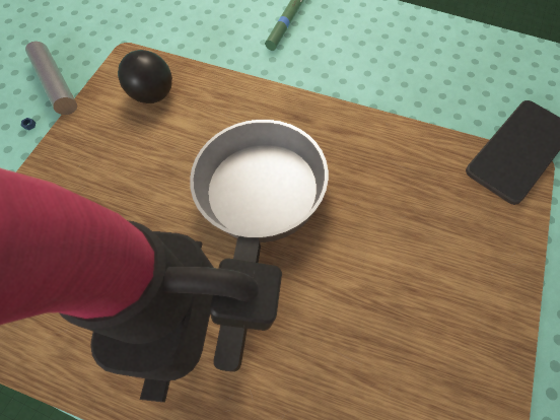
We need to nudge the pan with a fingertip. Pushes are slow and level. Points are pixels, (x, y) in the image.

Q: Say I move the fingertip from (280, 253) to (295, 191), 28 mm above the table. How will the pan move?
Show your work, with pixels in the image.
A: In the image, it goes mostly up.
The center of mass is at (260, 193). Projected to the push's height, it's at (258, 185).
The push's line passes right of the center of mass.
Pushing up, right of the center of mass, turns it counterclockwise.
Answer: It slides, and turns counterclockwise by about 35° (seen from above).
